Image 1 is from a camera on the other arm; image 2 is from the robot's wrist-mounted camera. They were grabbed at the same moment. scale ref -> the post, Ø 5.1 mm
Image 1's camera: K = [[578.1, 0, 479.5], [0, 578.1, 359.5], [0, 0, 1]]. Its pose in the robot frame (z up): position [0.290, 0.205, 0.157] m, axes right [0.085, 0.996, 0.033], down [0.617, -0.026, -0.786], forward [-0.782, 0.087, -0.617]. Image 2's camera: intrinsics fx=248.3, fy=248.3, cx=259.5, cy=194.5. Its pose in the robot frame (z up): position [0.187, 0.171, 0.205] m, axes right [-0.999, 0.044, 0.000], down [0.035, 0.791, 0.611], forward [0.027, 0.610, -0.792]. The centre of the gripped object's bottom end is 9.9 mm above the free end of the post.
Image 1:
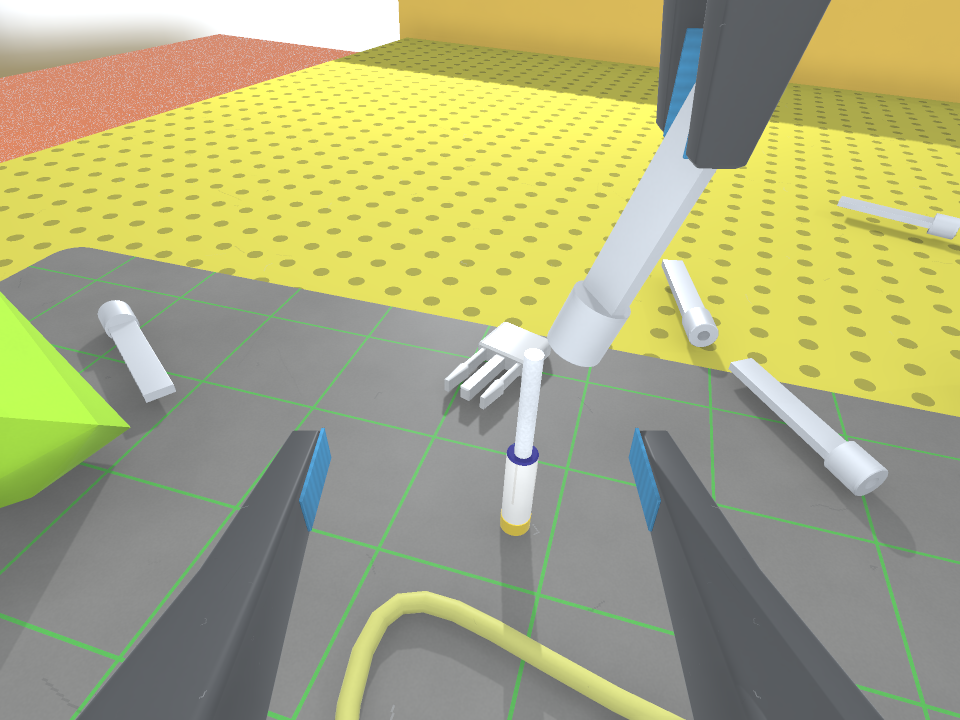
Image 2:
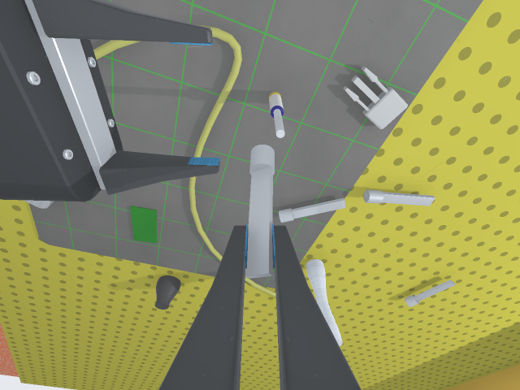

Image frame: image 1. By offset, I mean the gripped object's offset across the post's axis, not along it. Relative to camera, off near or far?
Near
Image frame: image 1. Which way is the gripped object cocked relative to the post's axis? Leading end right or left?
left
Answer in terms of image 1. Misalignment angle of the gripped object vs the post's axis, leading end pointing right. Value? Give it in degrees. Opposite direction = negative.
-18.3
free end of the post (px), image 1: [534, 354]
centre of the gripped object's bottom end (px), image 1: [573, 347]
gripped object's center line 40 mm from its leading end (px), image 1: [669, 188]
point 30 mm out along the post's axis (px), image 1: [546, 245]
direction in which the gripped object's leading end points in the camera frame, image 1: [-0.35, 0.73, 0.59]
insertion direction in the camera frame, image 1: [-0.03, 0.79, 0.62]
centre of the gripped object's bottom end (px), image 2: [262, 152]
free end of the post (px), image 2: [280, 133]
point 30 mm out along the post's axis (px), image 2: [284, 159]
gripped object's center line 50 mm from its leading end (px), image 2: [260, 234]
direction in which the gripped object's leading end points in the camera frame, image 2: [0.03, -0.83, 0.56]
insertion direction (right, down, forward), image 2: [0.00, -0.61, 0.79]
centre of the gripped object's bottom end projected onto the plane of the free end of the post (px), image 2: [262, 144]
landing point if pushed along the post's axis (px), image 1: [567, 381]
